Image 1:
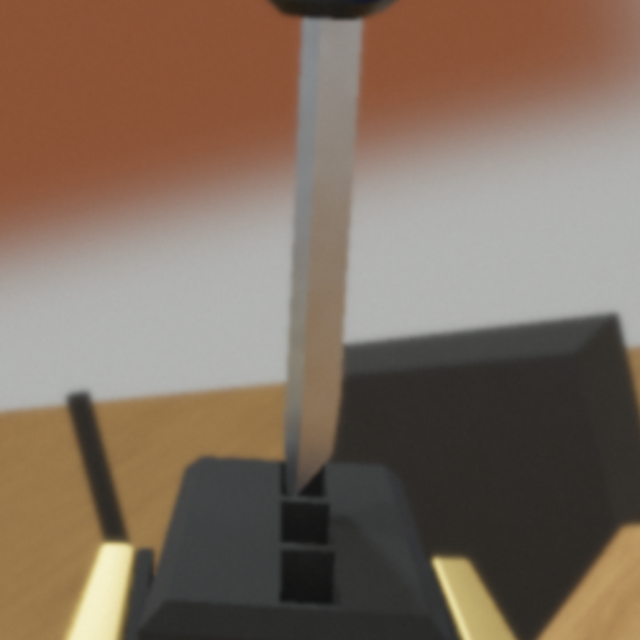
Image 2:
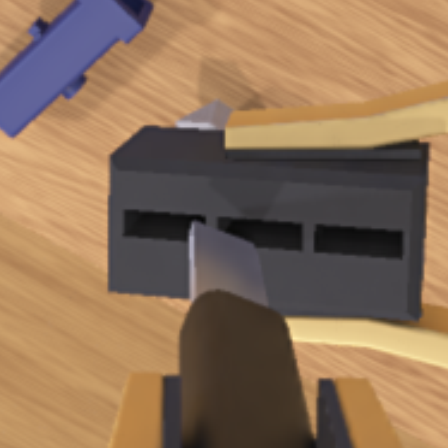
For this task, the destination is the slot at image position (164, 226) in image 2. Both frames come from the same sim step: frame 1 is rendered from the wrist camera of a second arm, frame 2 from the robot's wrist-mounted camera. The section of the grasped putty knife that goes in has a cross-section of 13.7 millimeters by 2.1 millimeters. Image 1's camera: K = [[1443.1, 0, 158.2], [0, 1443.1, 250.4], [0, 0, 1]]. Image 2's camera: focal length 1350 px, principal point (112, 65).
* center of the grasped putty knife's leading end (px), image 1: (309, 474)
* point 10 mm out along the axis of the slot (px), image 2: (153, 239)
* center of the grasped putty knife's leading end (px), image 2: (222, 234)
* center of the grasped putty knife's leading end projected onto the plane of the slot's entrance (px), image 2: (225, 229)
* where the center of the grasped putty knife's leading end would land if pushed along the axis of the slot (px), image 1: (308, 506)
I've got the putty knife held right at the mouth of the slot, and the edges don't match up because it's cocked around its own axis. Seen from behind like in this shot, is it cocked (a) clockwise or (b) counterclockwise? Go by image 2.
a
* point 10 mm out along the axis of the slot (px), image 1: (307, 403)
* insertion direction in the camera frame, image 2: [0.25, -0.16, 0.95]
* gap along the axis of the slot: 3.9 mm
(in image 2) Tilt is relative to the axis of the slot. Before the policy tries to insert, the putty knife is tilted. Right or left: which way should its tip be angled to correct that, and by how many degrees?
Right, 12 degrees
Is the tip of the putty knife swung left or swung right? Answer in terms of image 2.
It's swung left.
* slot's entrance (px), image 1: (303, 479)
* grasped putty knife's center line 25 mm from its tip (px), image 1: (320, 276)
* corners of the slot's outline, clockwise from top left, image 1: (280, 462), (324, 464), (328, 498), (280, 495)
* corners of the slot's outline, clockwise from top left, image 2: (123, 208), (206, 215), (205, 243), (122, 236)
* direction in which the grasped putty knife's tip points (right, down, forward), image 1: [-0.02, 0.95, 0.30]
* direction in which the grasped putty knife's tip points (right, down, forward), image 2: [0.05, -0.16, 0.99]
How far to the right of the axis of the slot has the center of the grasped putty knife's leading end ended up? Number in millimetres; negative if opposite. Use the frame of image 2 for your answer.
12.9
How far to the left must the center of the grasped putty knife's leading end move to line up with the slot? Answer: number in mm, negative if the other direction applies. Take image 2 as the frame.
12.9
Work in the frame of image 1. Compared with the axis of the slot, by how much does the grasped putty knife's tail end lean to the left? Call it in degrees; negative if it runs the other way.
0
